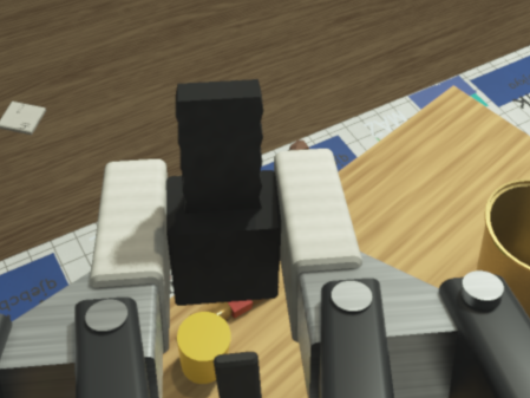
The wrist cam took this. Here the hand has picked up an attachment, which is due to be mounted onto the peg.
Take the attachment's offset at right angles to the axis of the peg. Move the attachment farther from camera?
Yes
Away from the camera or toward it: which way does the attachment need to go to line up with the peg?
away
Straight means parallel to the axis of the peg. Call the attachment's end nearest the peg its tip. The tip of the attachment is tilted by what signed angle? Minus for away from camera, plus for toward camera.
-2.1°
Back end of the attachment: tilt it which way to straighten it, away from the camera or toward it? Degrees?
Away from the camera, 2.1°
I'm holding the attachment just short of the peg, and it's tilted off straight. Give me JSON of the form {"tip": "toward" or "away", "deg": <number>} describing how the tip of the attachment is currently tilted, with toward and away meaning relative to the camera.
{"tip": "away", "deg": 2.1}
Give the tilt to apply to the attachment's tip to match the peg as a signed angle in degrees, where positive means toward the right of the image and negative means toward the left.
+2.7°
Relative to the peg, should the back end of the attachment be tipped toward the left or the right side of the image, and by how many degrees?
Toward the left side, 2.7 degrees
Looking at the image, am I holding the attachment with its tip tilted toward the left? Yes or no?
Yes
